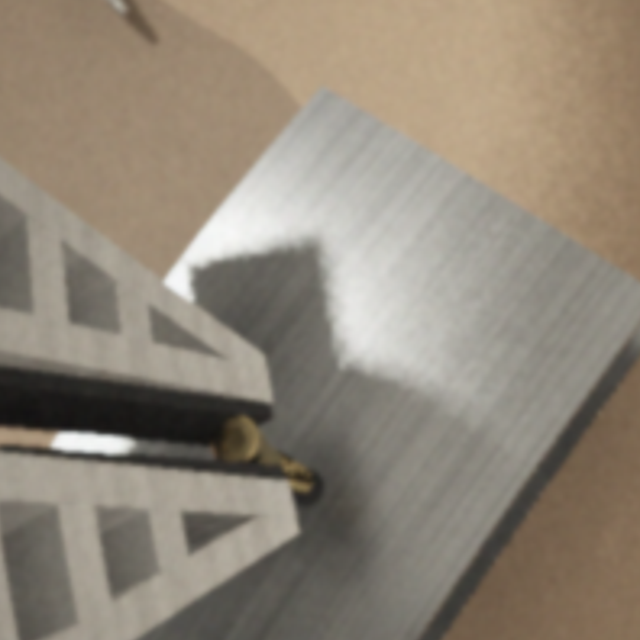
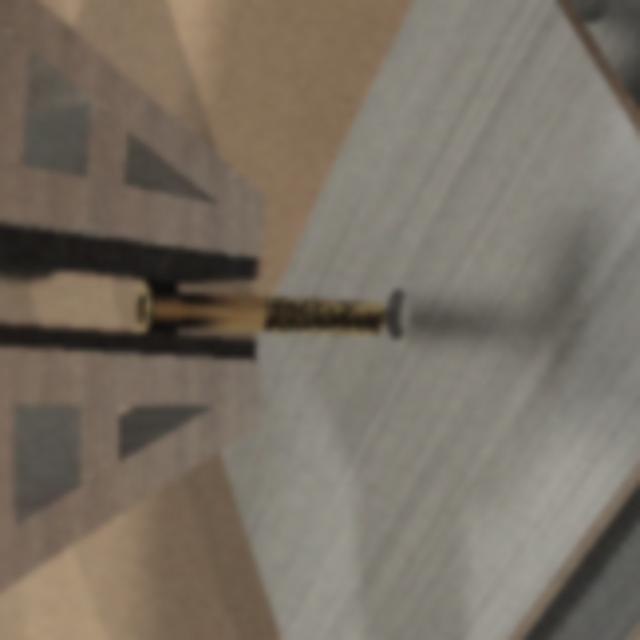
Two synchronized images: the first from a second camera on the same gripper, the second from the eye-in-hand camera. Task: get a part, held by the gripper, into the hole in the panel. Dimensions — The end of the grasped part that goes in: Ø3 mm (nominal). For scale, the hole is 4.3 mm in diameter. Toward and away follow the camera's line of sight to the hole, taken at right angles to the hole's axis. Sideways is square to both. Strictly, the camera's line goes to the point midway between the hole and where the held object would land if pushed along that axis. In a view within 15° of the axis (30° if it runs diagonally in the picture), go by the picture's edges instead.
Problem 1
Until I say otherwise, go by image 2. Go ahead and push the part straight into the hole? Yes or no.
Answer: Yes. It's lined up and straight, so slide it straight in.
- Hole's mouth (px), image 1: (305, 487)
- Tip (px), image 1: (300, 480)
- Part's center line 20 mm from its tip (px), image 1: (237, 442)
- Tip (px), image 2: (377, 318)
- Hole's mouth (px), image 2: (397, 314)
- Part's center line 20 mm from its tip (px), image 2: (153, 309)
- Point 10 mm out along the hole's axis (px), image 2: (290, 309)
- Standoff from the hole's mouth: 2 mm
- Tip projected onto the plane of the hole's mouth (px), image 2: (396, 319)
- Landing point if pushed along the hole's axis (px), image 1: (305, 483)
